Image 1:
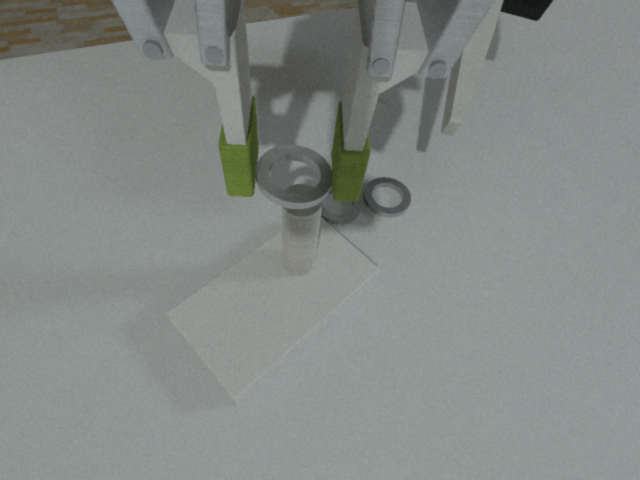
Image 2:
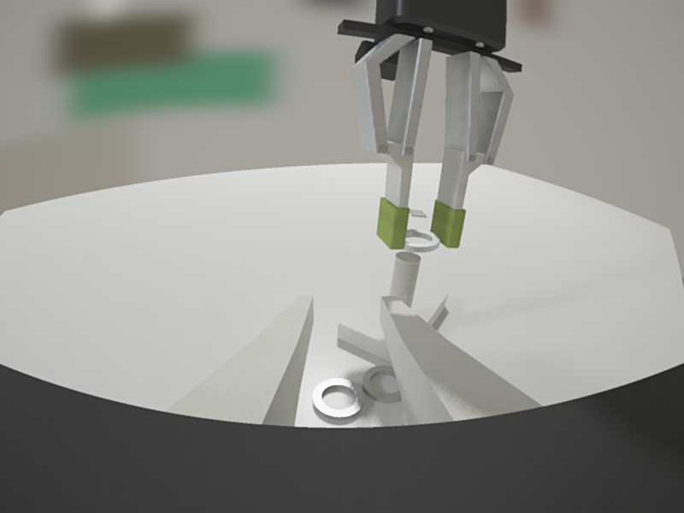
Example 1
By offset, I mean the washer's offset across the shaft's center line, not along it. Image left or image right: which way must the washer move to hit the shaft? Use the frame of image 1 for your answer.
Image right
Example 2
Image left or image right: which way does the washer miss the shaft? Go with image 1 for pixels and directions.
Image left
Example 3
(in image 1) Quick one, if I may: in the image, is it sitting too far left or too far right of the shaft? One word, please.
left
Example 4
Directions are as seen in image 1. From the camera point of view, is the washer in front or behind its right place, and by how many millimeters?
Behind, 1.7 mm
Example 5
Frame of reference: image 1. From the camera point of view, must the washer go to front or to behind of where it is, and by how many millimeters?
To front, 1.7 mm
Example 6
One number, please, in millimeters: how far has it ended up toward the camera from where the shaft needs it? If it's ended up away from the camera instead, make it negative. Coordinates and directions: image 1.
-1.7 mm
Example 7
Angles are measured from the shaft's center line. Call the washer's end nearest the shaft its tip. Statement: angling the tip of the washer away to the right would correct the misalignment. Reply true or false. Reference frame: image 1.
true
